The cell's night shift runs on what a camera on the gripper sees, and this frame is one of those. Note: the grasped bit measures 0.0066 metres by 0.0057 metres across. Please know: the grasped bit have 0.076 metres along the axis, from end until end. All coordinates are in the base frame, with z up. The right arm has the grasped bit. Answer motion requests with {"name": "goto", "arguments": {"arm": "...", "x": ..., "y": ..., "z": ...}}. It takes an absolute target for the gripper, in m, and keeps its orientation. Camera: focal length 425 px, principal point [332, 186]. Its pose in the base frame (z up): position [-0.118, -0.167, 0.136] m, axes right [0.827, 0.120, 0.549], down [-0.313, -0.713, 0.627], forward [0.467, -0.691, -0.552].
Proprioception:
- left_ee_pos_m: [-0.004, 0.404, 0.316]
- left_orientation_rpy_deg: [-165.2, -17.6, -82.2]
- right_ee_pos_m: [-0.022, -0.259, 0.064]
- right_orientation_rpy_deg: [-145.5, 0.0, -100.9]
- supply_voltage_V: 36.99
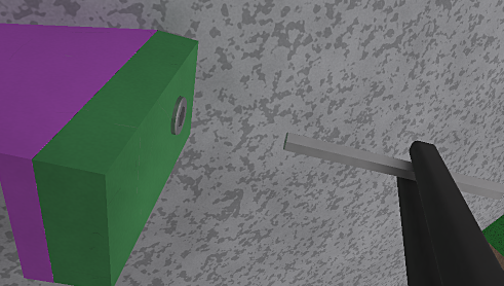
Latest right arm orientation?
[-145.5, 0.0, -100.9]
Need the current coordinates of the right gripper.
[-0.022, -0.259, 0.064]
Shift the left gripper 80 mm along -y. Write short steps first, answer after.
Now at [-0.004, 0.404, 0.316]
Move by [0.000, -0.080, 0.000]
x: -0.004 + 0.000 = -0.004
y: 0.404 - 0.080 = 0.324
z: 0.316 + 0.000 = 0.316
=> {"name": "goto", "arguments": {"arm": "left", "x": -0.004, "y": 0.324, "z": 0.316}}
